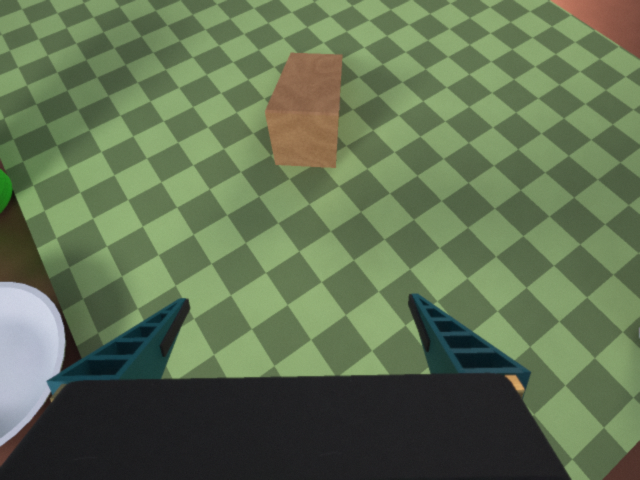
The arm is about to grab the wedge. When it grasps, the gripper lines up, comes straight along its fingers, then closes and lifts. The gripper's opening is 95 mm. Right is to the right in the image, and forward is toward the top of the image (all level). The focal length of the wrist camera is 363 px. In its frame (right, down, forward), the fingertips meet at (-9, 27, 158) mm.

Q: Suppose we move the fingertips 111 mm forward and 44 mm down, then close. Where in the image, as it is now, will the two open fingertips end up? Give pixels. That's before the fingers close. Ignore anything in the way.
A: (236, 157) and (378, 154)

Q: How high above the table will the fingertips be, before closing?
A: 4 mm

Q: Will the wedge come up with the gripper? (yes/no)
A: yes
